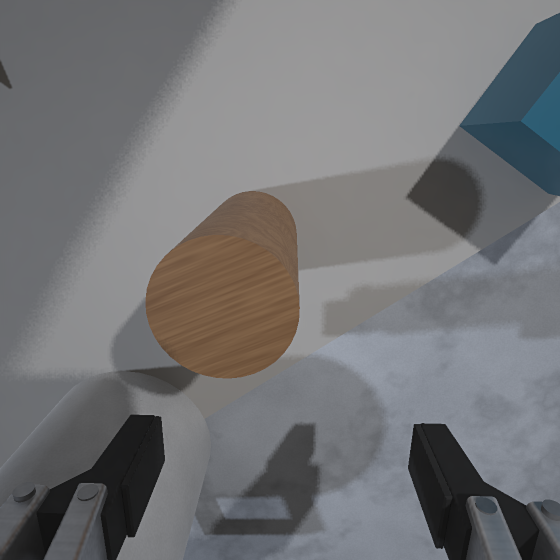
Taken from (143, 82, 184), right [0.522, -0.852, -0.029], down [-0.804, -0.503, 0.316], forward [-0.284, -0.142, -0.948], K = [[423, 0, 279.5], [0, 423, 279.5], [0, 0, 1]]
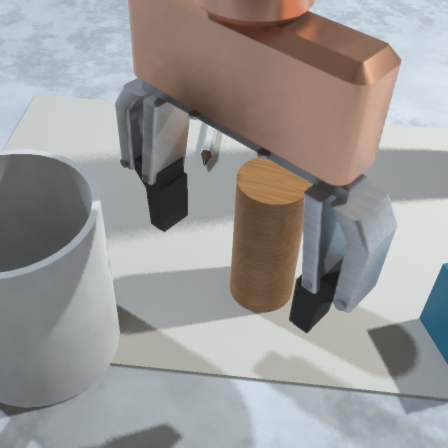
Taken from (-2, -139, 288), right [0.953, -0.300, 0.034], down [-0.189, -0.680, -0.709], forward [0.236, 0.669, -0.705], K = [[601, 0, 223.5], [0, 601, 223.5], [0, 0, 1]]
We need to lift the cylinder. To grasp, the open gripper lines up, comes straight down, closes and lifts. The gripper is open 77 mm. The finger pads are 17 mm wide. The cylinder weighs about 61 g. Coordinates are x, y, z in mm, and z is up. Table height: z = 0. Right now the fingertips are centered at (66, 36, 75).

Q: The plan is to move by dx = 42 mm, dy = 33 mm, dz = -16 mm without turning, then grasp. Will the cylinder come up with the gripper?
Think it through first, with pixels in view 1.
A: Open fingertips: (143, 263) and (392, 268)
Their height above the table: 59 mm
Way in: clear.
The fingers overlap it by 28 mm from their tips.
Width at the pads: 40 mm
Once gripped, the pads press on it head-on.
Weight: about 61 g
Center of mass: (242, 262), 4 mm horizontally from the middle of where it's gripped
The pads can hold that.
Answer: Yes

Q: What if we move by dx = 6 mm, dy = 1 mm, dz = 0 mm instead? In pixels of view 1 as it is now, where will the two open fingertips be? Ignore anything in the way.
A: (169, 423) and (419, 431)
